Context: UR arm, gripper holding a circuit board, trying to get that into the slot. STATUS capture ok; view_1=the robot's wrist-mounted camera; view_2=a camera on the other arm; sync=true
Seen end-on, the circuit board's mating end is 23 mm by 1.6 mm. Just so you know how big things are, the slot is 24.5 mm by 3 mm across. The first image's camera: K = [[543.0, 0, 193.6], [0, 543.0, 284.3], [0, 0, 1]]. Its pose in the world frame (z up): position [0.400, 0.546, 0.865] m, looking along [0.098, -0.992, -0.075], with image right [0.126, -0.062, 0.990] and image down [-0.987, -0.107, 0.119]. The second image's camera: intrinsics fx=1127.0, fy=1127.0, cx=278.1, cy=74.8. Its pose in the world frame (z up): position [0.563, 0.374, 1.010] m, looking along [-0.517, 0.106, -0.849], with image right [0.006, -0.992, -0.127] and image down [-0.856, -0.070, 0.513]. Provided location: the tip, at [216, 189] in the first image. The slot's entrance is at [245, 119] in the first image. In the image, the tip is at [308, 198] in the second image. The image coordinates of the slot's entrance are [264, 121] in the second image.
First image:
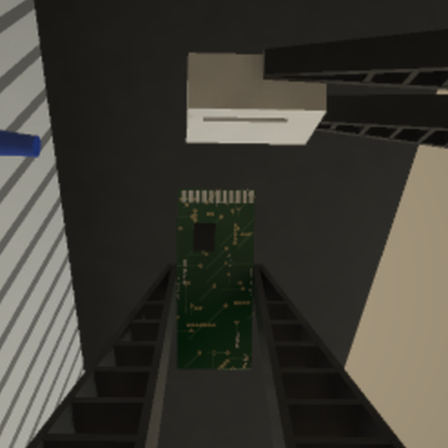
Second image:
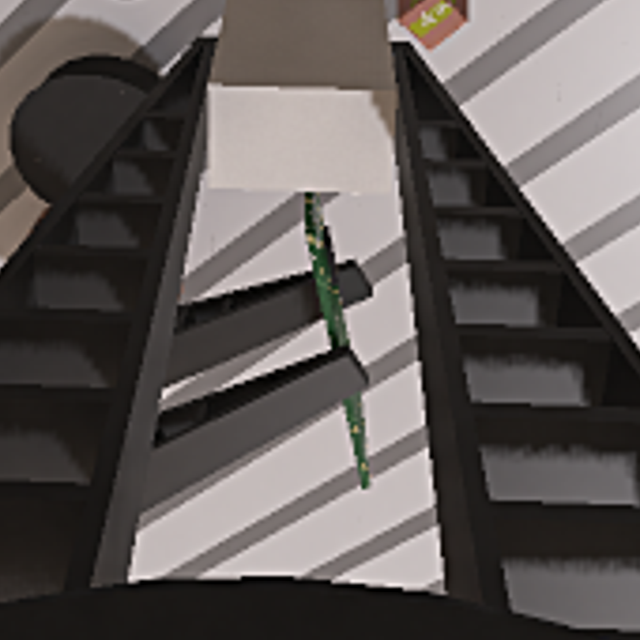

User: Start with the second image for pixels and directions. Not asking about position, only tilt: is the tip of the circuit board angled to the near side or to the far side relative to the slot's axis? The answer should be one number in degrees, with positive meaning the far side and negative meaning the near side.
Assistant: +1
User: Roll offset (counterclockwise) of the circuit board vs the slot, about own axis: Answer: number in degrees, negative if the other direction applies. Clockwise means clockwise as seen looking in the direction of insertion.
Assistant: -2
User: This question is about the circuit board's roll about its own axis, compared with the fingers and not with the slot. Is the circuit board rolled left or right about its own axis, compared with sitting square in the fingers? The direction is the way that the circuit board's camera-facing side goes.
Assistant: Right
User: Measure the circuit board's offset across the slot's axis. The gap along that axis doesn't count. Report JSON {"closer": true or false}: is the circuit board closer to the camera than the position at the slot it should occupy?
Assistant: {"closer": false}
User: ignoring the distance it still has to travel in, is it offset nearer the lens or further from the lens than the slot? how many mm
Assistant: further from the lens, 8 mm
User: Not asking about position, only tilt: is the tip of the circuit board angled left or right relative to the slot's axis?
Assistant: Left
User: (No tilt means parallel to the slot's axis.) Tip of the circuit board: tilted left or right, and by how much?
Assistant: Left by 13°
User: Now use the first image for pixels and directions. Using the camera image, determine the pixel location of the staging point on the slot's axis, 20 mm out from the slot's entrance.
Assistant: [245, 187]
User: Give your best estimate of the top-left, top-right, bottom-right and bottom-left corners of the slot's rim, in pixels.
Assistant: [203, 116], [289, 118], [286, 122], [203, 121]
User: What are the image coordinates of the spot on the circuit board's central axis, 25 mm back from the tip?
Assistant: [215, 272]
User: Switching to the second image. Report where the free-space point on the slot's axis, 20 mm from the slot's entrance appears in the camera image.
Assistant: [262, 229]
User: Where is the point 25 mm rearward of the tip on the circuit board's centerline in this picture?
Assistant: [334, 317]
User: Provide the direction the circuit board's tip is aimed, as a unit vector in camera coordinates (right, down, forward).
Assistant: [-0.20, -0.90, -0.39]
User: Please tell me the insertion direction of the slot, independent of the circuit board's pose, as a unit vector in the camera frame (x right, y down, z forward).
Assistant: [0.02, -0.91, -0.41]
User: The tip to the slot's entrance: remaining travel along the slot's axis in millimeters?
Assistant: 18 mm
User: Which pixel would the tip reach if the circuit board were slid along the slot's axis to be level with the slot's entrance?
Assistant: [312, 100]
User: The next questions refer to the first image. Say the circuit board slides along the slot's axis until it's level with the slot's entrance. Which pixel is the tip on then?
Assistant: [216, 129]
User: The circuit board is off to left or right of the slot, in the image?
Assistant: Left
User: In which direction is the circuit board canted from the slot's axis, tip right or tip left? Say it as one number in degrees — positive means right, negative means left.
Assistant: +1
